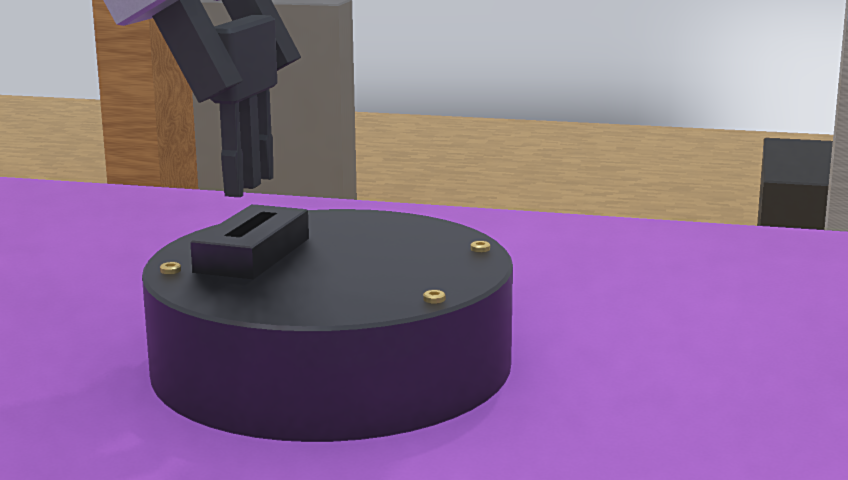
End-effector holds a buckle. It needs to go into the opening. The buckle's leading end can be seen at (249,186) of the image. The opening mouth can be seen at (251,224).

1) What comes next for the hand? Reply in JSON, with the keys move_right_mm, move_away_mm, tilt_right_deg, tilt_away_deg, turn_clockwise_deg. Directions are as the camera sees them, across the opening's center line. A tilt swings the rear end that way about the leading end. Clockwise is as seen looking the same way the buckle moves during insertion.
{"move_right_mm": 0.0, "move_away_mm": 0.0, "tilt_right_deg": 0, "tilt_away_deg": 0, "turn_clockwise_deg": 0}

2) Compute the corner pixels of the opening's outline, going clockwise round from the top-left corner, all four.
(222,235), (261,211), (278,212), (240,237)

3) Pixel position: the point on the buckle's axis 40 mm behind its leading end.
(242,38)

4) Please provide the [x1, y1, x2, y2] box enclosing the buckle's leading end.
[223, 176, 274, 197]

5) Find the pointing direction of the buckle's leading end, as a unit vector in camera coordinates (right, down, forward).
[0.01, 0.95, 0.30]

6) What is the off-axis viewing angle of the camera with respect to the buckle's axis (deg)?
75 degrees

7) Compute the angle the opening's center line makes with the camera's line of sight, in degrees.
73 degrees

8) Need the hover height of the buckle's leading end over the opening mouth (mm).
10.5 mm

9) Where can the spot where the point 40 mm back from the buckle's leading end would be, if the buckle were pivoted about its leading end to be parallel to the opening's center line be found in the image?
(242,38)

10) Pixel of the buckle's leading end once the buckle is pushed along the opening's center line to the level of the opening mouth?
(251,224)
